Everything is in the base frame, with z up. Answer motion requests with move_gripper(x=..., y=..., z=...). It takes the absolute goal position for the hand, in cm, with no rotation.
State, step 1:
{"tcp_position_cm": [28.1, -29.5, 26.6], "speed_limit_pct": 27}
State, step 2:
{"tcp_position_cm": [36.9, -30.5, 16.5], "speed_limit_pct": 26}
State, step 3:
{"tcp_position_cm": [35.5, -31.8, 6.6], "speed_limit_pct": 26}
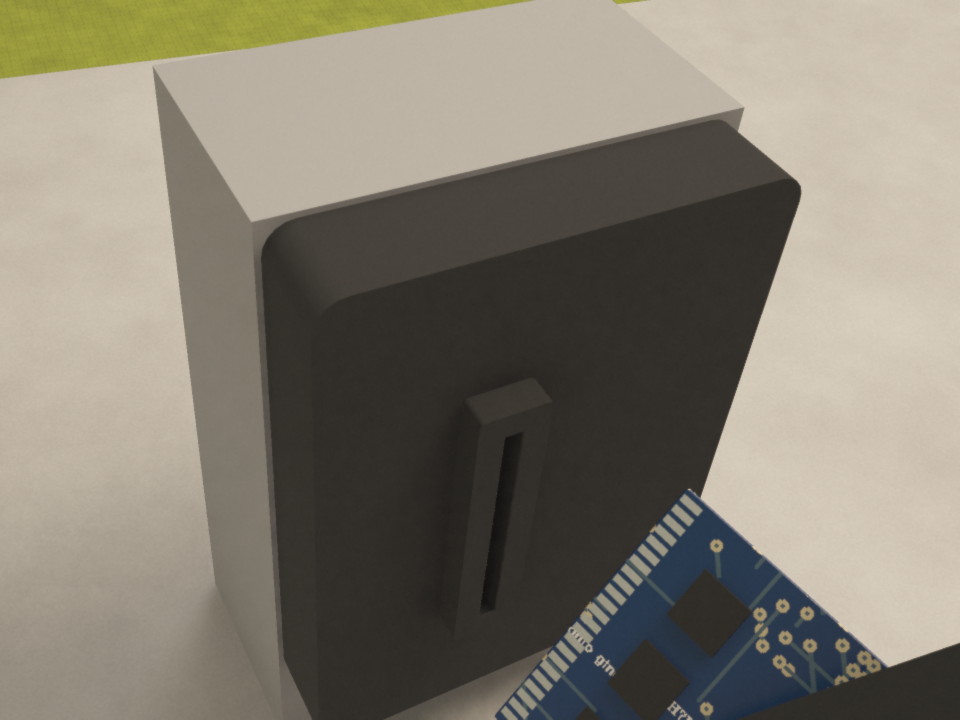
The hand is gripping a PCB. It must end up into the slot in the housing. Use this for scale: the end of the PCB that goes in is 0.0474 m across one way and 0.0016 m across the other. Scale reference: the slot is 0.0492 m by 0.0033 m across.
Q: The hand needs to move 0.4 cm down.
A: move_gripper(x=35.5, y=-31.8, z=6.2)
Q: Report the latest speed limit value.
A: 26%
